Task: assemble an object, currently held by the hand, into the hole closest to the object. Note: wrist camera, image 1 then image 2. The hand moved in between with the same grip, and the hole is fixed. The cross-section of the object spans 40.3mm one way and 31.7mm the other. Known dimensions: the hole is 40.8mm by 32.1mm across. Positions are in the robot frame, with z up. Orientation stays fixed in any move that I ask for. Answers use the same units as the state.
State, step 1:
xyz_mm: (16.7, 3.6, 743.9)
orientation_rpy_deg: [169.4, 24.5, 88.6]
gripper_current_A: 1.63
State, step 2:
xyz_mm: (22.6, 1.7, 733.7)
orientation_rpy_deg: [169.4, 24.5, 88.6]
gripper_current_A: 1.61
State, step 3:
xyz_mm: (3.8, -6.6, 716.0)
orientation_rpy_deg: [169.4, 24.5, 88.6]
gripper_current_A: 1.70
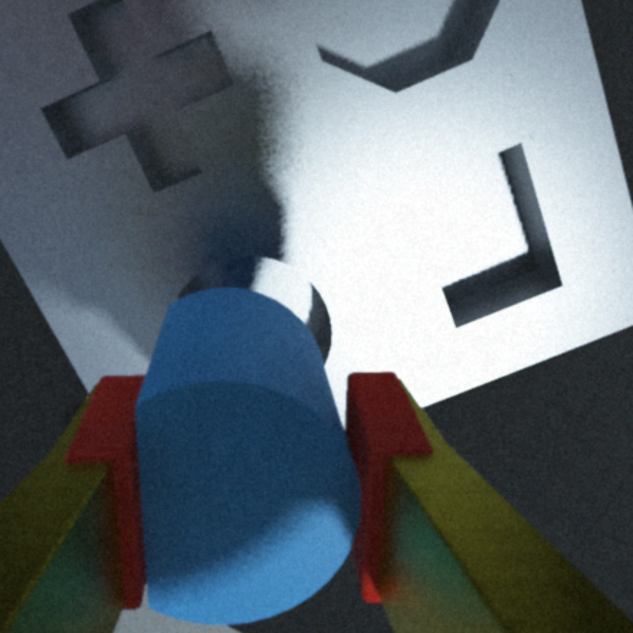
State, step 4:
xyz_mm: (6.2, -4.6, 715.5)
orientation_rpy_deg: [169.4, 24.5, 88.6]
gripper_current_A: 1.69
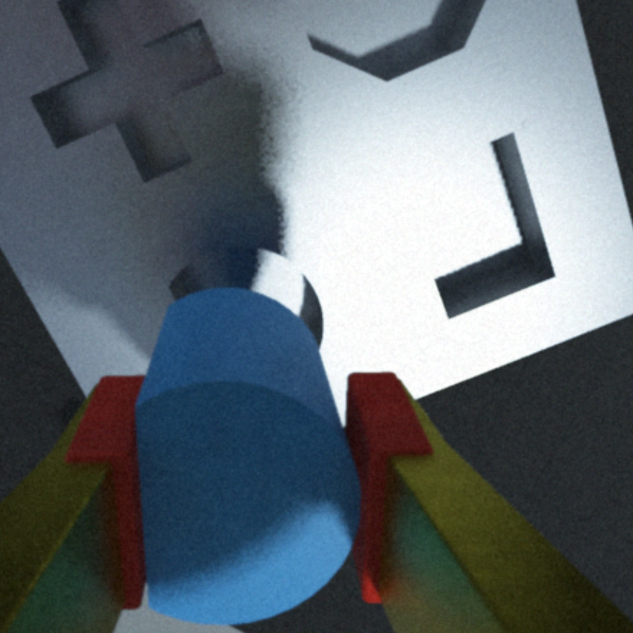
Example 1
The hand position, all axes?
(6.2, -4.6, 715.5)
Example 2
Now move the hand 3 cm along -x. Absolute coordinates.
(-23.8, -4.6, 715.5)
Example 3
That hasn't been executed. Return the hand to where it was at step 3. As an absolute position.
(3.8, -6.6, 716.0)
